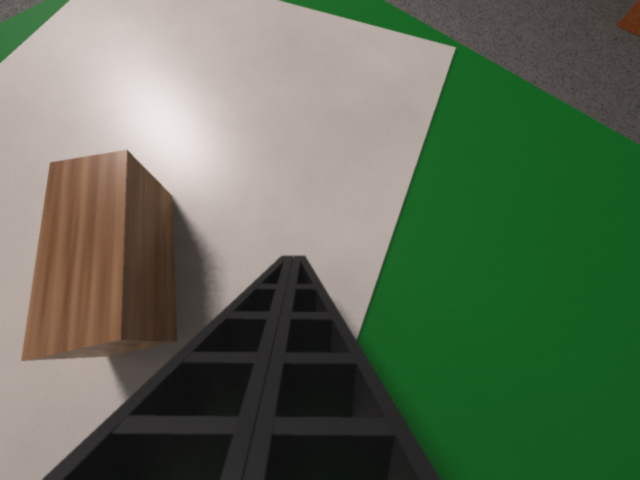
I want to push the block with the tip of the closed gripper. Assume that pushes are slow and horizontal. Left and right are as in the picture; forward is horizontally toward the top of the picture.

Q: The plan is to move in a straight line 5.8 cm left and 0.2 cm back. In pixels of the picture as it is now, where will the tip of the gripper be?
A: [139, 281]

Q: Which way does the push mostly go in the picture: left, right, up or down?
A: left

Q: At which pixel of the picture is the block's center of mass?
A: [116, 256]

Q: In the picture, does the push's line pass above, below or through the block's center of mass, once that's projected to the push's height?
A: Below it

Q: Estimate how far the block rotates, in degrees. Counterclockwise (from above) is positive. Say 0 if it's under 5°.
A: -32

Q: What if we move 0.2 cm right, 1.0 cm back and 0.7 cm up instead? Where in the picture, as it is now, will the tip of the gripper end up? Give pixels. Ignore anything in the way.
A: [296, 297]
